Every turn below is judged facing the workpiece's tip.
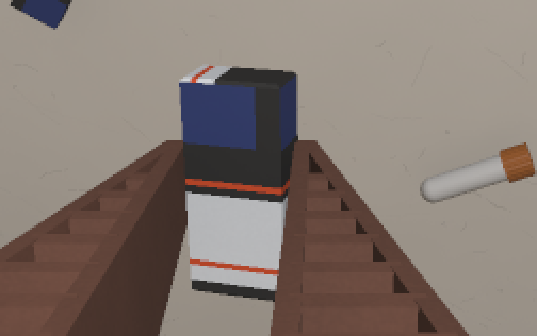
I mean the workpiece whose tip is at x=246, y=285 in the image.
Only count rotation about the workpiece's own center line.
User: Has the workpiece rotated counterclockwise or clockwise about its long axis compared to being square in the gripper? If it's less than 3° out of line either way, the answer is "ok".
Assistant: Counterclockwise
